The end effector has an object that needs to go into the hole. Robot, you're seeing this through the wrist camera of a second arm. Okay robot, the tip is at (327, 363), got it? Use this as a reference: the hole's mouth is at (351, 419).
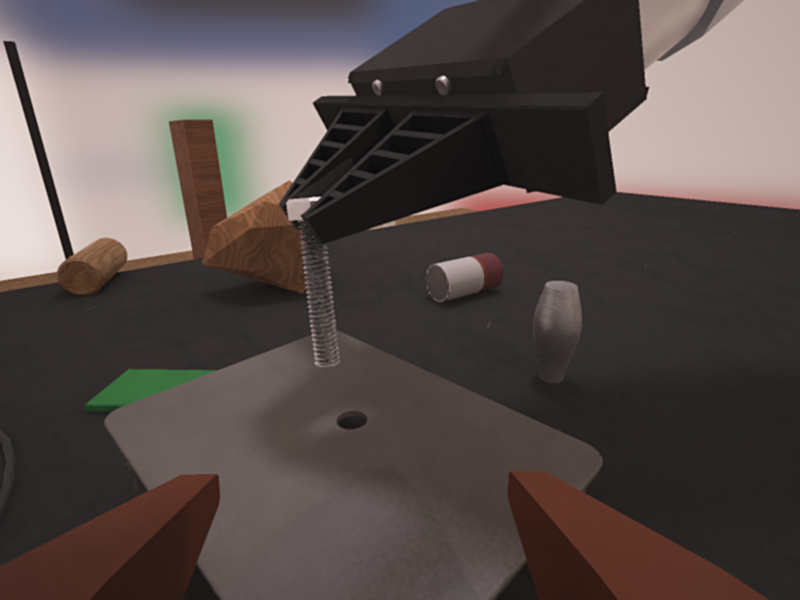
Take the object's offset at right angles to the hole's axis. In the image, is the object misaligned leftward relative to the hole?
Yes

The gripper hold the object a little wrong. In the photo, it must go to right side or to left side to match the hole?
Right side

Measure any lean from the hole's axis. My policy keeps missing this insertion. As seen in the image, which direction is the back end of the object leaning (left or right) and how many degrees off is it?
Left, 2 degrees

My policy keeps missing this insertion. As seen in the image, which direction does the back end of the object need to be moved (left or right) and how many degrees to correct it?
Right, 2 degrees

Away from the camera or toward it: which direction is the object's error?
Away from the camera.

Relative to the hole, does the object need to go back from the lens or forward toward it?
Forward toward the lens, 13 mm.

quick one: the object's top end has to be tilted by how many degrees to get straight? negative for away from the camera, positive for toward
+9°

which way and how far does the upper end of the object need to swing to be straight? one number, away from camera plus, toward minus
-9°

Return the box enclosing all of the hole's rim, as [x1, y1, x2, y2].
[336, 410, 367, 429]

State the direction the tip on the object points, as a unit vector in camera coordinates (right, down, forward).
[0.08, 0.97, 0.22]

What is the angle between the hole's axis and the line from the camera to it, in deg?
55°

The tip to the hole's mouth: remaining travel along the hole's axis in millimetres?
12 mm
